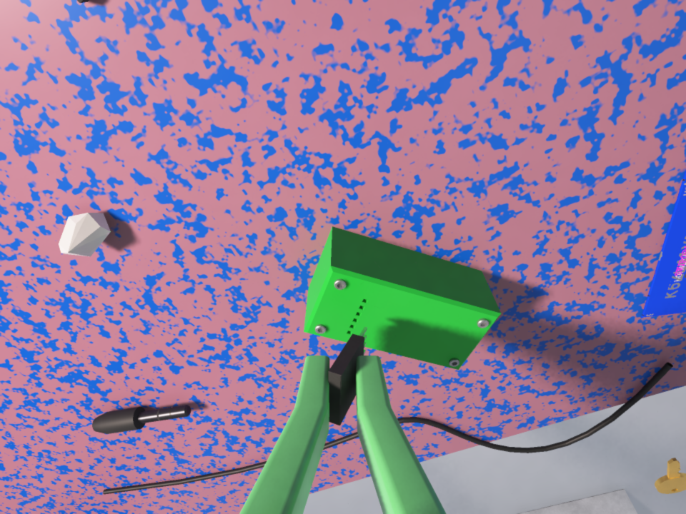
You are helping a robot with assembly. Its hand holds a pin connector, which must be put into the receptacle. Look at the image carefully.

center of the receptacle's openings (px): (356, 317)
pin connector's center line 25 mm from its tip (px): (338, 391)
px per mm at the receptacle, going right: 2.6
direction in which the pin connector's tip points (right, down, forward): [0.38, -0.41, 0.83]
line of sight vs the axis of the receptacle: 43°
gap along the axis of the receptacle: 10 mm
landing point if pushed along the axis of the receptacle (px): (363, 328)
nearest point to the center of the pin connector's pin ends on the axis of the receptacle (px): (357, 335)
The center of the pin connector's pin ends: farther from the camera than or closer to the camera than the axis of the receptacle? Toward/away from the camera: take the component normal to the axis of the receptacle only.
farther
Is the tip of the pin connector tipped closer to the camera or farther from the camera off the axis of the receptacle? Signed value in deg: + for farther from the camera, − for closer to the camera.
10
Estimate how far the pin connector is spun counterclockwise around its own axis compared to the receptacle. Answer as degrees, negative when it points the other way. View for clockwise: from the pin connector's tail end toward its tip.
19
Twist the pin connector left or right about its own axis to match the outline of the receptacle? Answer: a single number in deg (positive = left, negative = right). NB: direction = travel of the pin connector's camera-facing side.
-19
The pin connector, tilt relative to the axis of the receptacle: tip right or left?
right
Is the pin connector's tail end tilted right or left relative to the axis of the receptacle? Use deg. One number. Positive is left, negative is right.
22
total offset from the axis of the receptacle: 7 mm
